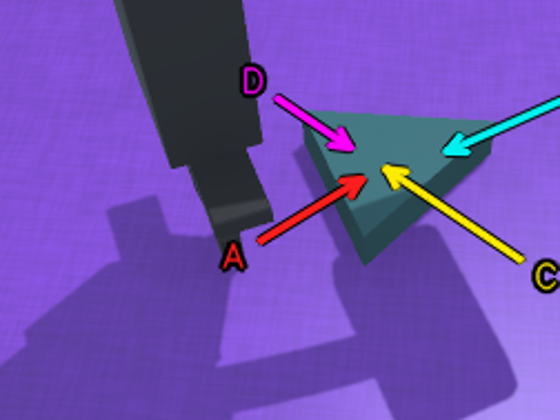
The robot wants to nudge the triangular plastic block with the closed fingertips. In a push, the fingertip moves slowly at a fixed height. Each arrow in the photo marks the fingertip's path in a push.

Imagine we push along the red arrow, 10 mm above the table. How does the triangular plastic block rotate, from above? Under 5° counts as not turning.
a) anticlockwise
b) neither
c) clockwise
b
